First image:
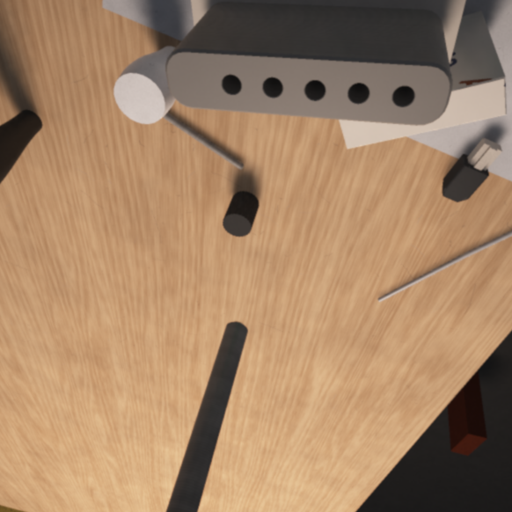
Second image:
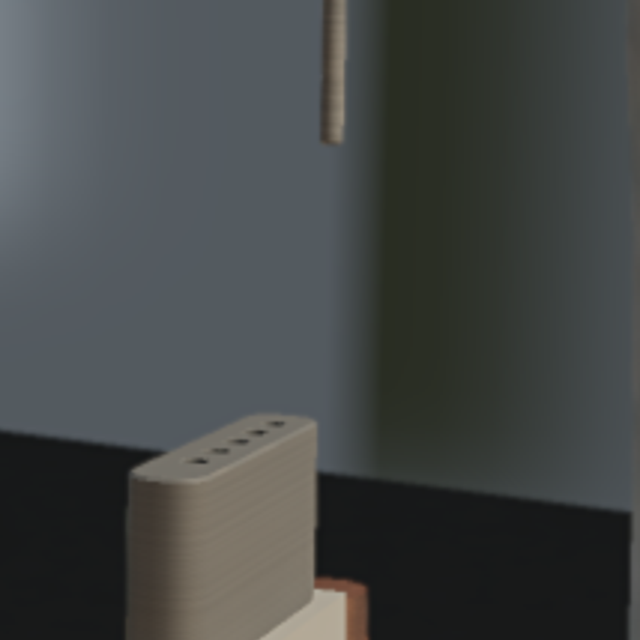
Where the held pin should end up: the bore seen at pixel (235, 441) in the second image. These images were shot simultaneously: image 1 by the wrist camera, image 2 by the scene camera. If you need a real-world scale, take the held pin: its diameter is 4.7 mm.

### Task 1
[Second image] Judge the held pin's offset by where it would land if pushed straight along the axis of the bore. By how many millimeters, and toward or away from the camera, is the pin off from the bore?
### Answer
13.9 mm toward the camera.
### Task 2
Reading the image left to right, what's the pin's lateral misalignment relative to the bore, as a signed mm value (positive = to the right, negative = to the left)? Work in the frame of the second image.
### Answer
+18.4 mm
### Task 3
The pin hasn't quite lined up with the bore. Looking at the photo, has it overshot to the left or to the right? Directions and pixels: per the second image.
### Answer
It has overshot to the right.
